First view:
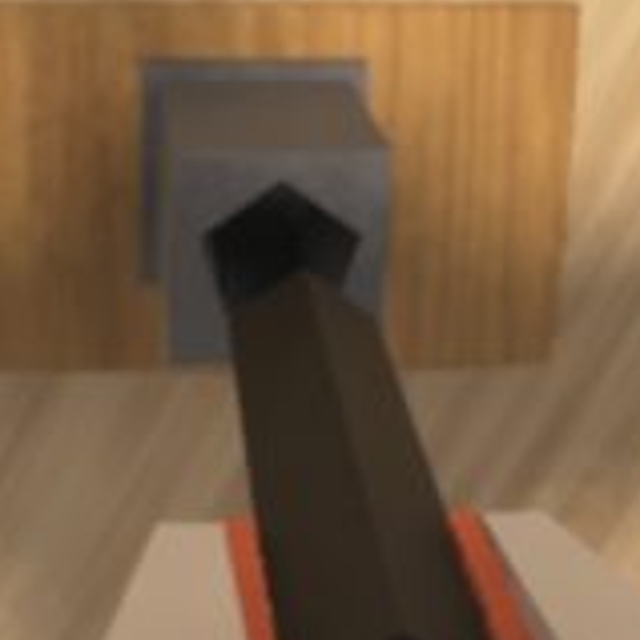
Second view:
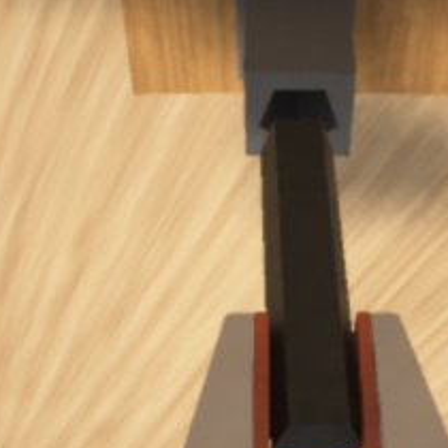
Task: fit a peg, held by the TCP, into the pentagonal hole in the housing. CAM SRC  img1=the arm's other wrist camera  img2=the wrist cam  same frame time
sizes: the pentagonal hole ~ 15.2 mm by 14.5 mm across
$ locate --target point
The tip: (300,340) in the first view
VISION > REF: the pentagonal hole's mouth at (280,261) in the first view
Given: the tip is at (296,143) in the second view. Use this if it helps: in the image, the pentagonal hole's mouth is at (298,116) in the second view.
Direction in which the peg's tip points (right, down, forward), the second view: [-0.03, -0.80, 0.60]
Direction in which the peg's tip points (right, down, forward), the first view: [0.03, -0.18, 0.98]

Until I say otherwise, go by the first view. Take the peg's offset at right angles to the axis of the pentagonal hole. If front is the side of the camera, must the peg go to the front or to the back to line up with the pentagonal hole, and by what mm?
To the front, 3.4 mm.

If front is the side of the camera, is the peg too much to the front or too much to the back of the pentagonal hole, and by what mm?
Too much to the back, 3.4 mm.
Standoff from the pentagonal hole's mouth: 11.2 mm

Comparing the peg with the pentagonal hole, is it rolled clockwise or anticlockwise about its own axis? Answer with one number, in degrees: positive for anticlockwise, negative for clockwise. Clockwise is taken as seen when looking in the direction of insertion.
0

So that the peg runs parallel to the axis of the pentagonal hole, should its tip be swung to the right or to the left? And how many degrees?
1° left
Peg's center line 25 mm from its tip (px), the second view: (304,252)
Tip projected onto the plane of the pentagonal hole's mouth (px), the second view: (295,102)
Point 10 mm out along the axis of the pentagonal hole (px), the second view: (300,152)
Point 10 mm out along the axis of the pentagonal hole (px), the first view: (292,300)
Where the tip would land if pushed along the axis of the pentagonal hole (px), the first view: (286,294)
